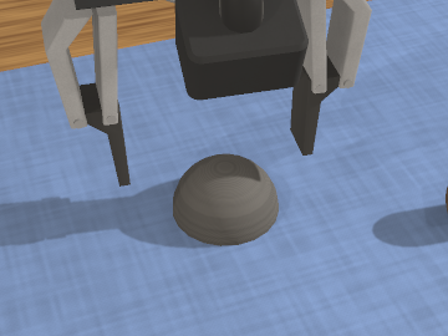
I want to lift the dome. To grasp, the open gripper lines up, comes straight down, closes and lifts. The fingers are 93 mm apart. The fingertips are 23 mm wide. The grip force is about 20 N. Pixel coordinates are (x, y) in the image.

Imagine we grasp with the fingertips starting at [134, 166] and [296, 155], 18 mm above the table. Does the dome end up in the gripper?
No.
